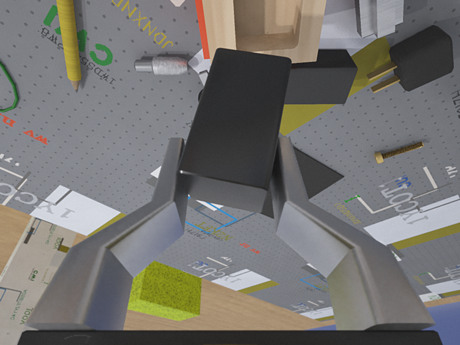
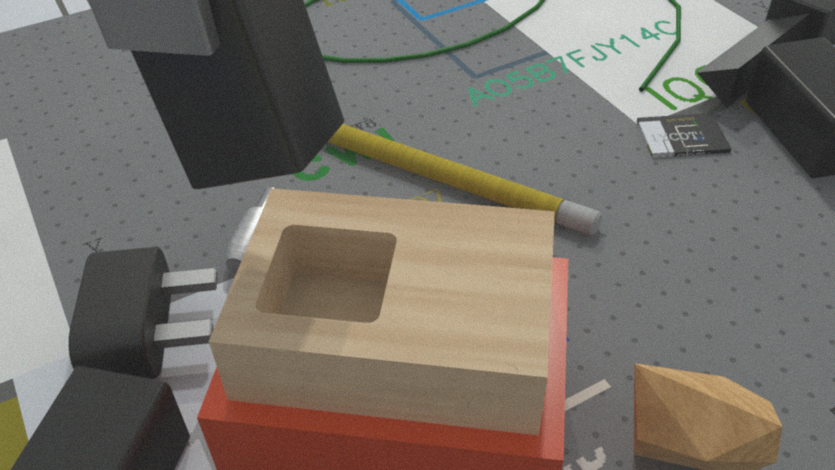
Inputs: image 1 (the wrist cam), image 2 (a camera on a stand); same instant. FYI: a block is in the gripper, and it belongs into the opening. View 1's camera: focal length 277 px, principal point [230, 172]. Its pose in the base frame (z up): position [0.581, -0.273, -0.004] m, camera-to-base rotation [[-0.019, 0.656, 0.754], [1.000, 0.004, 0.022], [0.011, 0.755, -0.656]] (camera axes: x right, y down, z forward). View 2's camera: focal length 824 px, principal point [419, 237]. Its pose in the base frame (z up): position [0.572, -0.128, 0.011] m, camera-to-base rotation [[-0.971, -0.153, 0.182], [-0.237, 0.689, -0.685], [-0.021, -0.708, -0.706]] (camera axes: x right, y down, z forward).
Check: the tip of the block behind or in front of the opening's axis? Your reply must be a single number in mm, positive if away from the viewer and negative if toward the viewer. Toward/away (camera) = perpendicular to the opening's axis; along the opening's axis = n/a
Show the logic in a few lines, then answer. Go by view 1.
View 1: leading end at [252, 78], opening at [267, 17]
View 2: leading end at [271, 154], opening at [328, 270]
Let g be the gap along the axis, d the offset away from view 1's camera, and s the offset to the right in view 1
s ≈ -11.0 mm
In view 1 it looks 18.9 mm out along the axis: 0.36 g + 0.93 d + 0.1 s = 18.9
In view 2 it looks 28.2 mm out along the axis: 0.69 g + 0.11 d - 0.72 s = 28.2
Solving: g = 27.7 mm, d = 10.8 mm
=> 10.8
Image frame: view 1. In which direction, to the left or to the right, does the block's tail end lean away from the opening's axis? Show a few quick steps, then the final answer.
Leading end at [252, 78]
50 mm back along its center line: [224, 191]
If it were straight, that would be at [262, 169]
The difference has a component of 47.0 px to the left
At about 3.11 px/mm, that's 47.0 / 3.11 = 15.1 mm
Its tail end leans asin(15.1 / 50) = 18° that way, so its leading end points to the right
=> Left
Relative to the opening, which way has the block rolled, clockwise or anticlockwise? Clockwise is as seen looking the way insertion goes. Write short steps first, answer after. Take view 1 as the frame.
Across its leading end, its midline runs from [219, 73] to [285, 83]
Matched to the opening, that would run from [219, 75] to [285, 82]
So it's rolled about 4° clockwise
=> Clockwise
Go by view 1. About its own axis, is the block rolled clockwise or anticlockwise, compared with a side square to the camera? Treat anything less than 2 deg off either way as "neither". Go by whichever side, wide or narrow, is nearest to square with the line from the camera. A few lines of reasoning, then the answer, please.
Across its leading end, its midline runs from [219, 73] to [285, 83]
Square to the camera, that would run from [219, 70] to [284, 86]
So it's rolled about 7° anticlockwise
=> Anticlockwise
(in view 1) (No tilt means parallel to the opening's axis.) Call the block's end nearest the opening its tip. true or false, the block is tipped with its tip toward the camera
true
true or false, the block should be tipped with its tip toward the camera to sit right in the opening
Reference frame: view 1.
false
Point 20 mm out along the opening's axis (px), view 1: [272, 37]
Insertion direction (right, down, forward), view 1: [-0.01, -0.75, 0.66]
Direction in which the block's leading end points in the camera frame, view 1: [0.22, -0.90, 0.37]
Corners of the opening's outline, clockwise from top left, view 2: [285, 223], [398, 233], [377, 324], [252, 311]
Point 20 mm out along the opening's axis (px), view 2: [319, 210]
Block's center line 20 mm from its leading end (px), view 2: [238, 71]
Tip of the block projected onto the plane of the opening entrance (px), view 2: [287, 240]
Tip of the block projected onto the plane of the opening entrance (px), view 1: [248, 47]
